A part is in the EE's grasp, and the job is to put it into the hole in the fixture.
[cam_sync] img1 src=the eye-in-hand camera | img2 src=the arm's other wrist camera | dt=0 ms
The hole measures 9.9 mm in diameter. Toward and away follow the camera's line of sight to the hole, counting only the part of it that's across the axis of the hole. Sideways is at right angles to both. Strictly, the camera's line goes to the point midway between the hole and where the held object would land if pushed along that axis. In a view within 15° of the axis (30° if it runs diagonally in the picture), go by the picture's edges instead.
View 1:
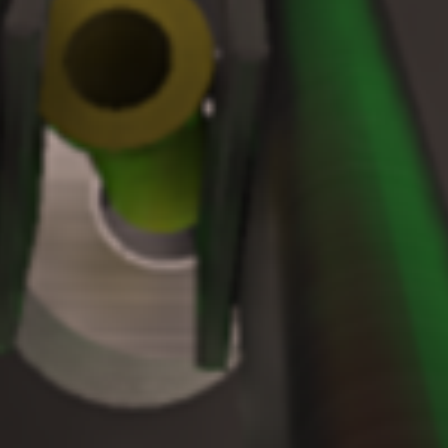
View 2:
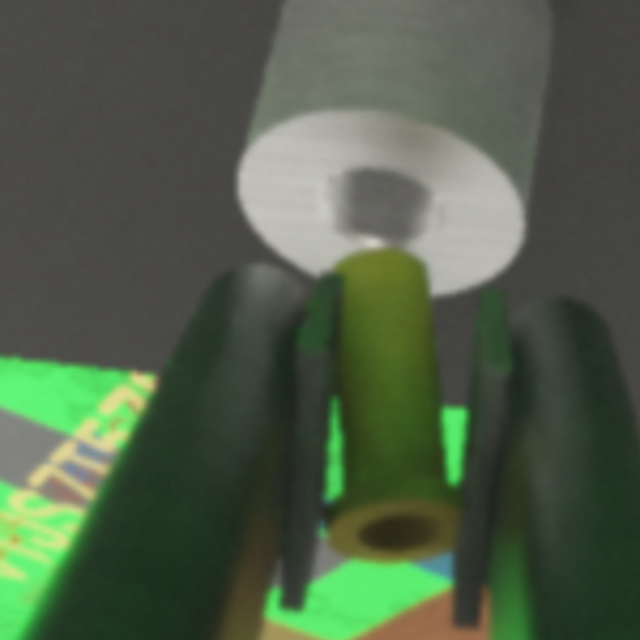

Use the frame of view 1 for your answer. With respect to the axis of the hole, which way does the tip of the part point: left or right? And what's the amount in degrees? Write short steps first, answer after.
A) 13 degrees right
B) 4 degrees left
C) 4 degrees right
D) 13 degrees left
Tip at (163,176)
20 mm back along its center line: (126,79)
If it were straight, that would be at (202,87)
The difference has a component of 73.2 px left
At about 16.43 px/mm, that's 73.2 / 16.43 = 4.5 mm
Its back end leans asin(4.5 / 20) = 13° that way, so its tip points right
So: A
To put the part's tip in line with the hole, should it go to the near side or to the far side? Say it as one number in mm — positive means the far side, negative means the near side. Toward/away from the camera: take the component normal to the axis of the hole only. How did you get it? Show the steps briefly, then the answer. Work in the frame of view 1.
View 1: tip at (163,176), hole at (165,196)
View 2: tip at (378,277), hole at (380,210)
Let g be the gap along the axis, d the offset away from view 1's camera, and s the offset to the right in view 1
s ≈ -0.8 mm
In view 1 it looks 1.2 mm out along the axis: 0.29 g + 0.96 d + 0.01 s = 1.2
In view 2 it looks 5.4 mm out along the axis: 0.79 g + 0.59 d - 0.14 s = 5.4
Solving: g = 7.4 mm, d = -1.0 mm
So: 1.0
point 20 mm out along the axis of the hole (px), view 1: (203,116)
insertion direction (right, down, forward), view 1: [-0.15, 0.27, 0.95]
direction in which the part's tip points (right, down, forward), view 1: [0.09, 0.30, 0.95]
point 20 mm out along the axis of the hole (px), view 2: (339,409)
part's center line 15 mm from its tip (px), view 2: (392,435)
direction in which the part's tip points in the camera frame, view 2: [-0.10, -0.88, 0.46]
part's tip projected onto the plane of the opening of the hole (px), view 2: (392,208)
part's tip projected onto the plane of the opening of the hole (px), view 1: (151,202)
